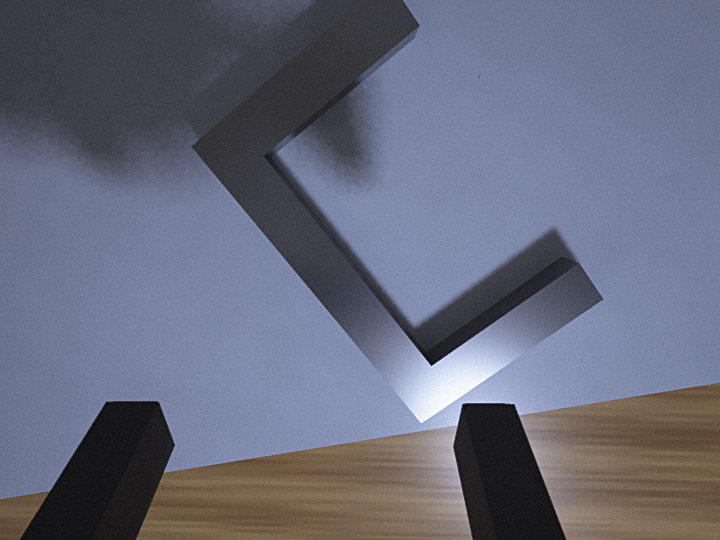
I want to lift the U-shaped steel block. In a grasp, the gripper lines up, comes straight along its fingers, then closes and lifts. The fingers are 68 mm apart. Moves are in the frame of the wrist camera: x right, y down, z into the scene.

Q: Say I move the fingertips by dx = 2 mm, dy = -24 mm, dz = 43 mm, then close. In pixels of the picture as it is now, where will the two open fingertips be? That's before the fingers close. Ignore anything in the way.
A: (234, 301) and (434, 303)

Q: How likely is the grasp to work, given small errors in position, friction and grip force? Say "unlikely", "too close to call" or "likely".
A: unlikely
